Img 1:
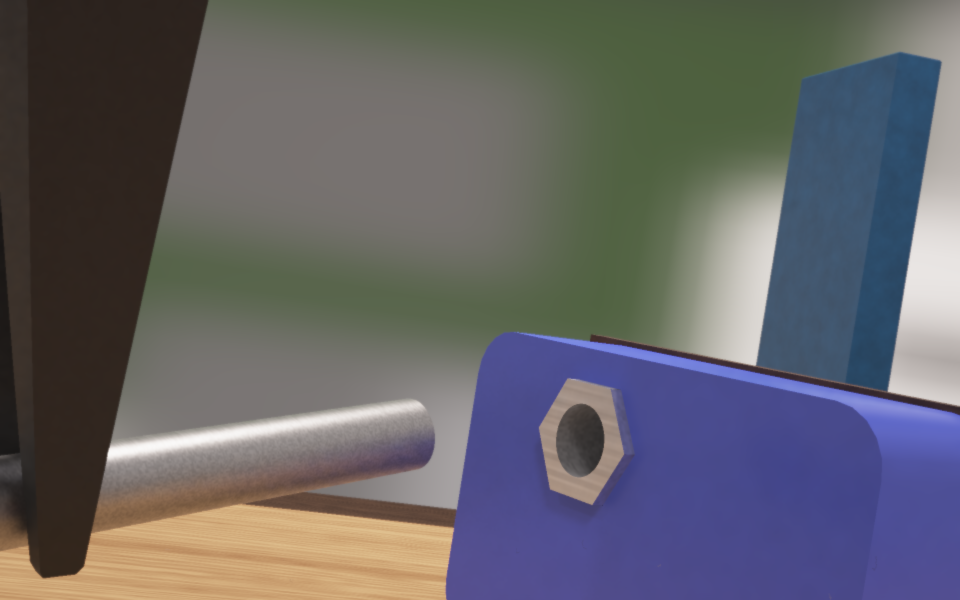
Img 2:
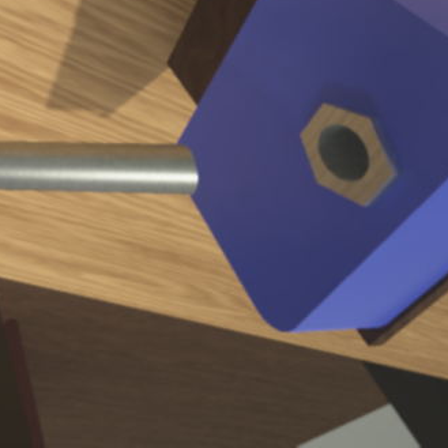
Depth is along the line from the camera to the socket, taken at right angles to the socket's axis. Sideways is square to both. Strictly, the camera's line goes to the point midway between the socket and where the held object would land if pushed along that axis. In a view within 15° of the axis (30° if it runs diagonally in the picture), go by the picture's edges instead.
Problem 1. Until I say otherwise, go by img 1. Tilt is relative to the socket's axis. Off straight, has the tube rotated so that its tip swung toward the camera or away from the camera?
Away from the camera
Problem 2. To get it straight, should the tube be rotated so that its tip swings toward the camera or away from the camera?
Toward the camera
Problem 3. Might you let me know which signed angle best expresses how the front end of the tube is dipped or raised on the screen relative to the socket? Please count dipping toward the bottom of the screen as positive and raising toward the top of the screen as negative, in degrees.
-10°
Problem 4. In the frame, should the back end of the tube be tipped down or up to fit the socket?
up
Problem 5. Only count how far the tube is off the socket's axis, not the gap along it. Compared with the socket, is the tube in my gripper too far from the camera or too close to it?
It's too close to the camera.
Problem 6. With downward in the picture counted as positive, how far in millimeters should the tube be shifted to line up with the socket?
-0.7 mm
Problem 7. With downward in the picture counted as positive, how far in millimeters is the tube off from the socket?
+0.7 mm
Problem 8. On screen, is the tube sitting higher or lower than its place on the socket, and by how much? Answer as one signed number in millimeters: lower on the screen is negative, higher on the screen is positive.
-0.7 mm
